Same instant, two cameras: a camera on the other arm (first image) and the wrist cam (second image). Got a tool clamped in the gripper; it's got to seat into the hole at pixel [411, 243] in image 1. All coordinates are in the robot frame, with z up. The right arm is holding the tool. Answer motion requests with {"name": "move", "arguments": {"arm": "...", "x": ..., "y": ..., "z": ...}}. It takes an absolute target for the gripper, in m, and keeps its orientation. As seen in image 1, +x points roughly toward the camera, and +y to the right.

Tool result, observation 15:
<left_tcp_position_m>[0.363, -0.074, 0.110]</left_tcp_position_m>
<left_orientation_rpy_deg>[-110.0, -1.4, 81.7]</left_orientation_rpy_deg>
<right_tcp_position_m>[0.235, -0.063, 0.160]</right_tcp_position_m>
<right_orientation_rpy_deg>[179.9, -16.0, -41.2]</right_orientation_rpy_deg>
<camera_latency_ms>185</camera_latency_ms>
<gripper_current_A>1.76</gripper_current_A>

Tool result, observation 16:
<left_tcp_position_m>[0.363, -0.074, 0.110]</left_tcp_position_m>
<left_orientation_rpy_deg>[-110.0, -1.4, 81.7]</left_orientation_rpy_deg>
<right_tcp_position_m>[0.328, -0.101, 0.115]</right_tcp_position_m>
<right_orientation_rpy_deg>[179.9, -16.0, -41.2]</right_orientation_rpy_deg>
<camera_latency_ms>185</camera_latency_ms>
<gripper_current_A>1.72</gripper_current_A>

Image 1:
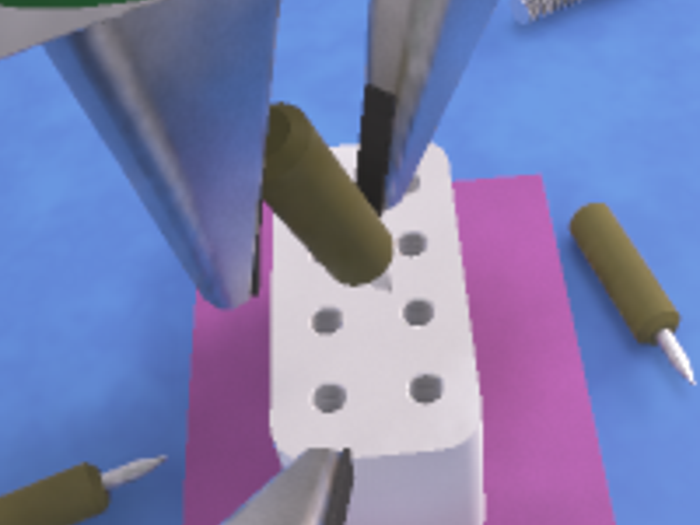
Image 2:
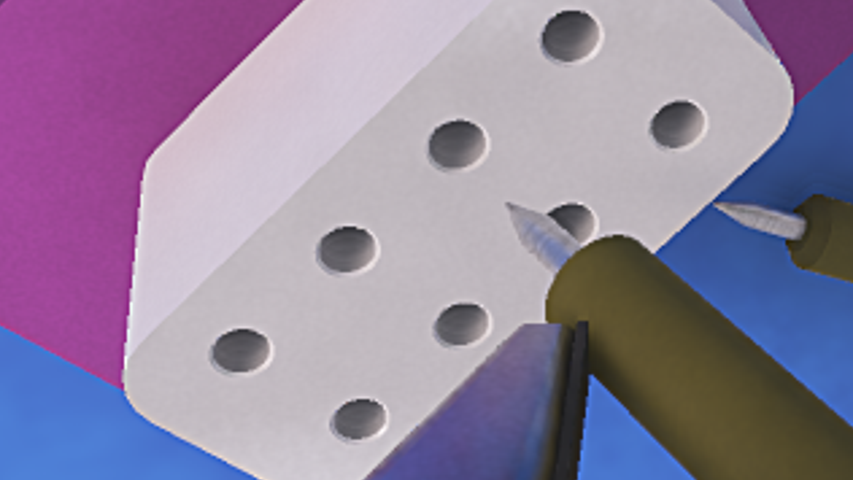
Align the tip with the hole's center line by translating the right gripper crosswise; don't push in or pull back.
{"name": "move", "arguments": {"arm": "right", "x": 0.311, "y": -0.097, "z": 0.115}}

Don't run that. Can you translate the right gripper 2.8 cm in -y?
{"name": "move", "arguments": {"arm": "right", "x": 0.328, "y": -0.129, "z": 0.115}}
